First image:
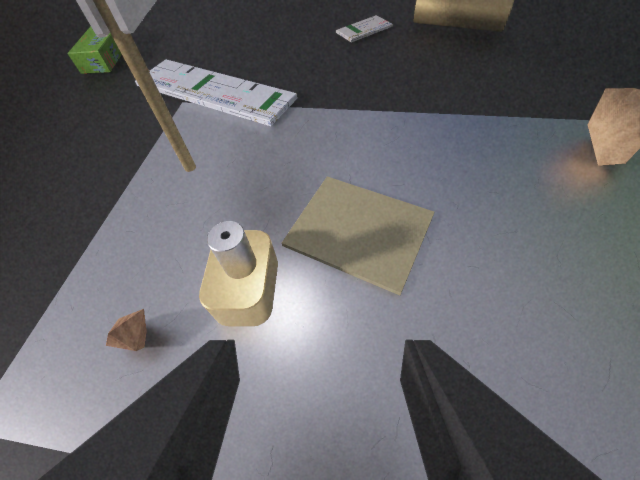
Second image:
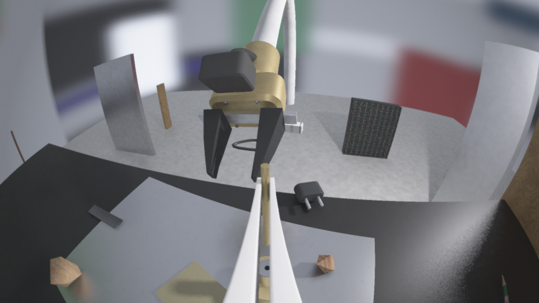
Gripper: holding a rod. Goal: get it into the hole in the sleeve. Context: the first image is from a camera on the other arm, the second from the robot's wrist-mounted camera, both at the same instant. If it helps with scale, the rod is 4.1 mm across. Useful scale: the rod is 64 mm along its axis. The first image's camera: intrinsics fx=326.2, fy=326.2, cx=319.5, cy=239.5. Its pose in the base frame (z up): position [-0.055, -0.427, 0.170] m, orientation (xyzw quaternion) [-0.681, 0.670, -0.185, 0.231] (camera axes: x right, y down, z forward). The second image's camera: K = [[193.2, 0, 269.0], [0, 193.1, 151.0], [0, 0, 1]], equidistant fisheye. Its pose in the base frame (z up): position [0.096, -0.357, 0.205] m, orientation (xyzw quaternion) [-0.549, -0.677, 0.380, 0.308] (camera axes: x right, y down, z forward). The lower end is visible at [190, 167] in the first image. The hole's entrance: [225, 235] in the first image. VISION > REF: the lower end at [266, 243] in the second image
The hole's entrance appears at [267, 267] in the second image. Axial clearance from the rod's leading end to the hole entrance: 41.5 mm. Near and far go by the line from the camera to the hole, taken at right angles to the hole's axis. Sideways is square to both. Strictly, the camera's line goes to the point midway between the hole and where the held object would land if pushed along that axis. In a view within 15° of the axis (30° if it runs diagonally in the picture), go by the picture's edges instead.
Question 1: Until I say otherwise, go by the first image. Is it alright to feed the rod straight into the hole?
Yes. It's lined up and straight, so guide it straight in.

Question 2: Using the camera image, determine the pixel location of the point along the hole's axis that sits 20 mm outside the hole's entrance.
[210, 207]

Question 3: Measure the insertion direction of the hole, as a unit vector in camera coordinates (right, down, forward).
[0.06, 0.56, 0.83]

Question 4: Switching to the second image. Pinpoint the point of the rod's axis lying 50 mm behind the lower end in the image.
[265, 188]

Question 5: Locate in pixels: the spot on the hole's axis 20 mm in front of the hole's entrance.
[266, 257]

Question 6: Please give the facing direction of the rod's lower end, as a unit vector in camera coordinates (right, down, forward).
[0.00, 0.85, 0.52]

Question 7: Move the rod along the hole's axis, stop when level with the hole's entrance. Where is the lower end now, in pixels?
[267, 267]

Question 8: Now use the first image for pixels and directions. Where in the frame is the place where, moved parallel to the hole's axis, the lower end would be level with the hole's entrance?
[225, 235]
